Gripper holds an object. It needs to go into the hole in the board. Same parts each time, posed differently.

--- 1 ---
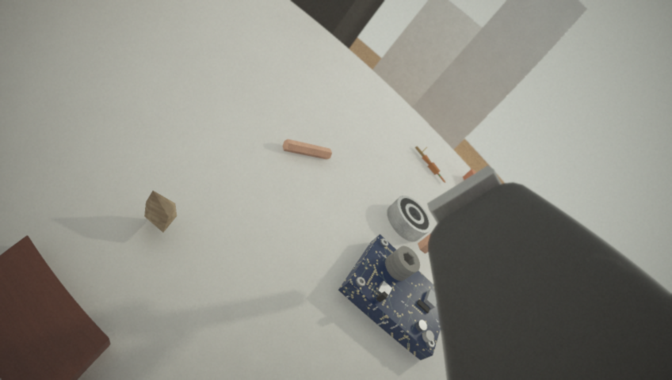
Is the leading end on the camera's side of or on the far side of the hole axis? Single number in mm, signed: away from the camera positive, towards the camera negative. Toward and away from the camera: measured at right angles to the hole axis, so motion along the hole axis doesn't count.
1.4

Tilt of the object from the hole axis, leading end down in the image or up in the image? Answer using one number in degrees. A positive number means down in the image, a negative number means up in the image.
0
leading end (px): (422, 247)

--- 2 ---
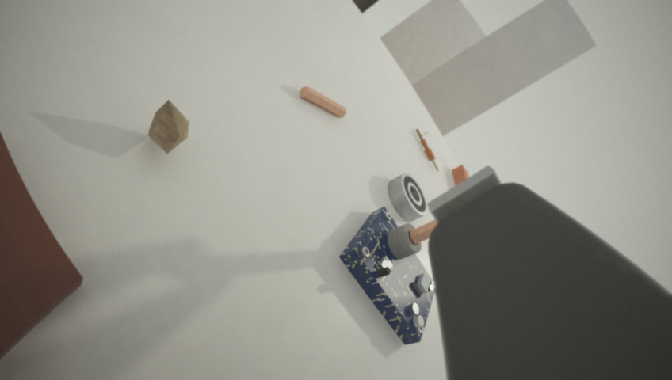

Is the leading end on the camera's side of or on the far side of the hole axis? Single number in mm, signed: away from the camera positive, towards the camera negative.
0.0

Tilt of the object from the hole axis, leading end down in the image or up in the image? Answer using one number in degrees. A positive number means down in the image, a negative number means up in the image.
0
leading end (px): (413, 237)

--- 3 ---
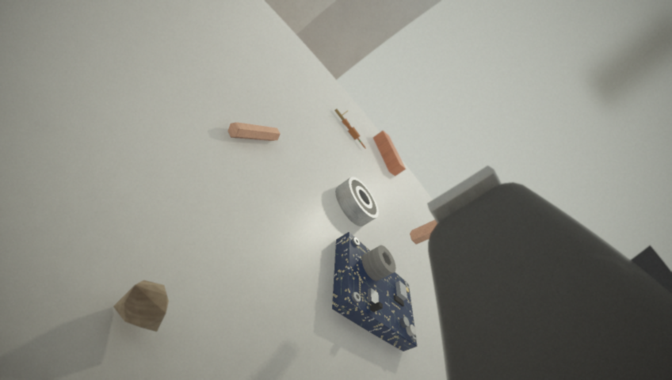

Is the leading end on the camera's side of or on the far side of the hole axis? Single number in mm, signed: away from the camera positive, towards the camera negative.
3.7

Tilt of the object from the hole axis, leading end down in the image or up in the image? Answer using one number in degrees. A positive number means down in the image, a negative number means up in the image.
-6
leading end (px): (413, 237)

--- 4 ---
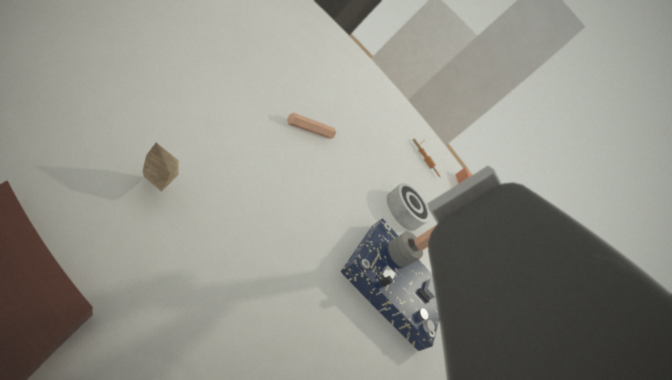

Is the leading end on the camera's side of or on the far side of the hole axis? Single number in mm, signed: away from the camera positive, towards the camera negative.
0.5

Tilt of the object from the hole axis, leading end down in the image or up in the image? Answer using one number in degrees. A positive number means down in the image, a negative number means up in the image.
0
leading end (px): (418, 244)

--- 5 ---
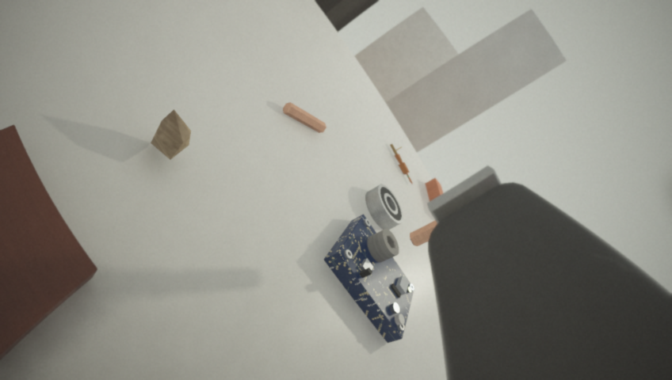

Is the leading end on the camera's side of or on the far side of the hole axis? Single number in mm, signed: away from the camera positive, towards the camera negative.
-11.3

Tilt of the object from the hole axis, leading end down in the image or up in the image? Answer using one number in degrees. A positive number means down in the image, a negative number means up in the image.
0
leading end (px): (412, 240)

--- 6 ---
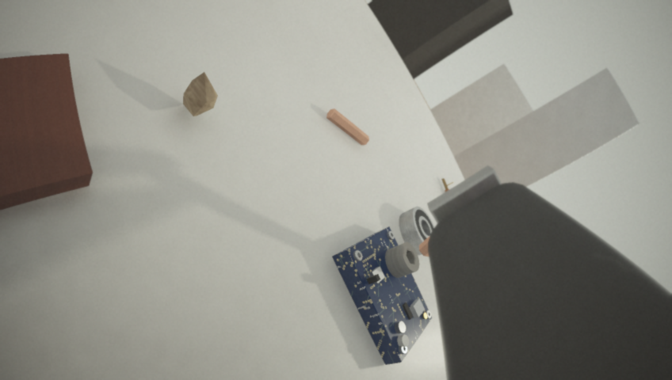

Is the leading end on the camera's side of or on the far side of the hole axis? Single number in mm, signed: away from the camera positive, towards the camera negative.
4.3

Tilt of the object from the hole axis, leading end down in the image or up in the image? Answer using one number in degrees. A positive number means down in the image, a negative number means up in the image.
17
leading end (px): (423, 251)

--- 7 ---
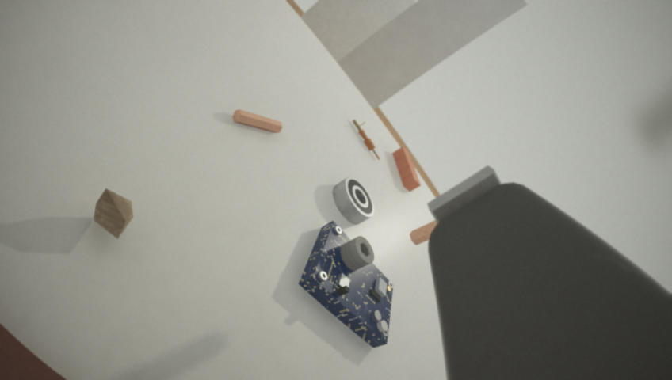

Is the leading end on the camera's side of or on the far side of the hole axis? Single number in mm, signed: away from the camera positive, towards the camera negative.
5.2

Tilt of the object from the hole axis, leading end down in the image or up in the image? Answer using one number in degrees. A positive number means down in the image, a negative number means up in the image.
-3
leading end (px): (413, 238)

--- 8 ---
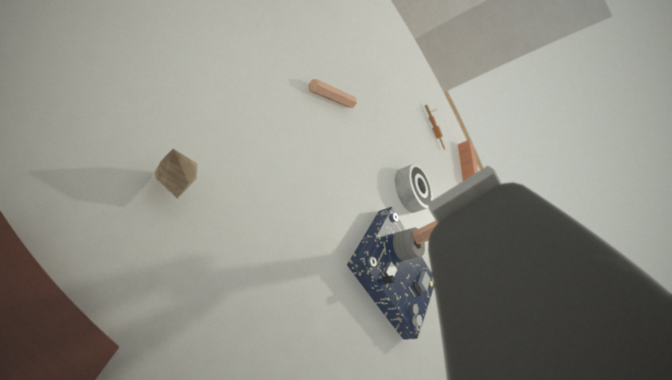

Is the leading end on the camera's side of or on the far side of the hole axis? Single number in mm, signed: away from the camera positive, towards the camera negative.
-1.9

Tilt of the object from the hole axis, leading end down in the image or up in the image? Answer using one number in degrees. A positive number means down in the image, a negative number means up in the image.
9
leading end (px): (416, 237)
